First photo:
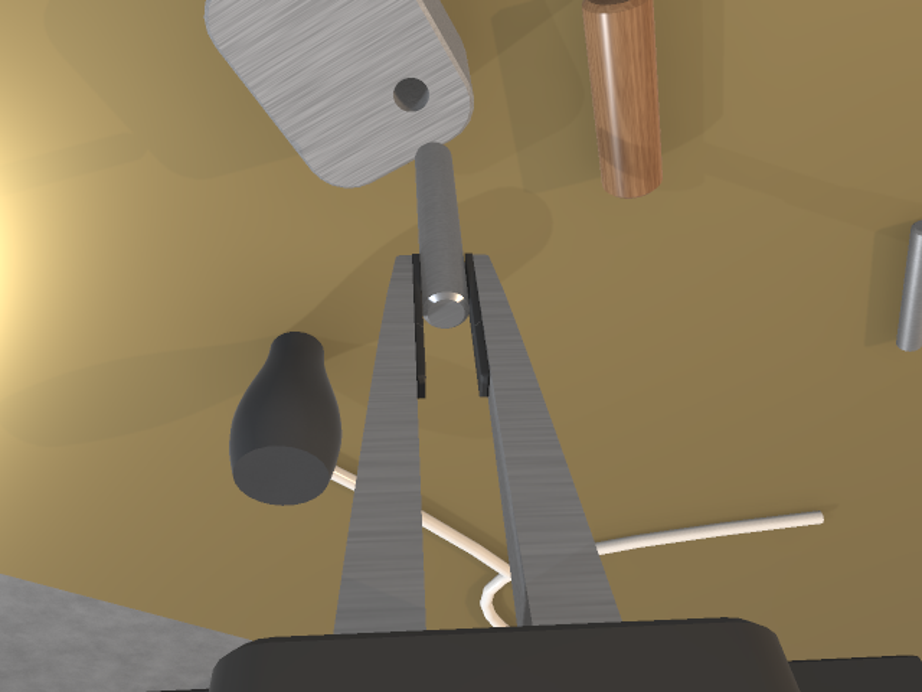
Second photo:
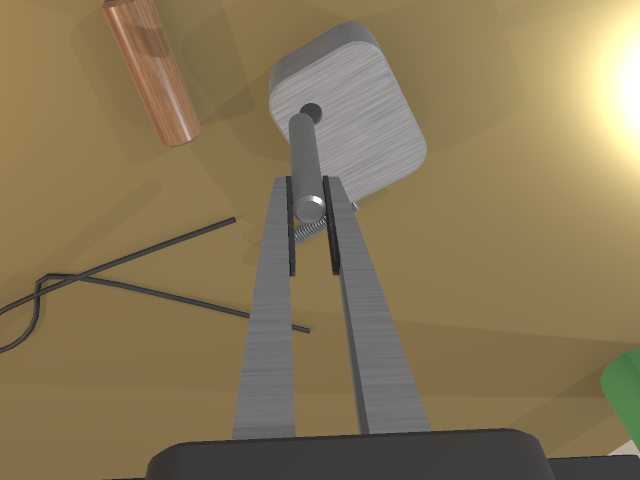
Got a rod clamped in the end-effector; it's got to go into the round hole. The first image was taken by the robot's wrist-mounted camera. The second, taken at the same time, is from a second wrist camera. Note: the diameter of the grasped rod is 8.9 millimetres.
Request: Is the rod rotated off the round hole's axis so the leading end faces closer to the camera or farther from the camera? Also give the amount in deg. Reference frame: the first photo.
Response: 0°
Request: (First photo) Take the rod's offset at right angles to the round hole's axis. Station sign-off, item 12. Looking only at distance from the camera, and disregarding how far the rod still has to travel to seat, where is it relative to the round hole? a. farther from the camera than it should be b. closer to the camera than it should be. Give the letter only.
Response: a
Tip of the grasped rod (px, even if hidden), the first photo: (433, 157)
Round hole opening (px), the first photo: (411, 95)
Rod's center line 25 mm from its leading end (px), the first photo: (437, 213)
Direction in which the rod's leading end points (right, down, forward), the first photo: [-0.07, -0.67, 0.74]
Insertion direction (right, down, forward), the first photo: [-0.07, -0.67, 0.74]
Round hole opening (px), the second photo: (310, 114)
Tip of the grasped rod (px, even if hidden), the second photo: (301, 124)
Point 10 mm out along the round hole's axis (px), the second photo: (312, 124)
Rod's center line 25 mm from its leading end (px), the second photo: (304, 155)
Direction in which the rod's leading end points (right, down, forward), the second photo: [-0.07, -0.57, 0.82]
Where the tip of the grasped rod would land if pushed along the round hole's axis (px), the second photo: (298, 101)
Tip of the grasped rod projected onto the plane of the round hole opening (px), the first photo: (429, 114)
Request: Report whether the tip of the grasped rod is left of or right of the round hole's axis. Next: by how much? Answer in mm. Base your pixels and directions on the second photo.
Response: 4.1 mm left
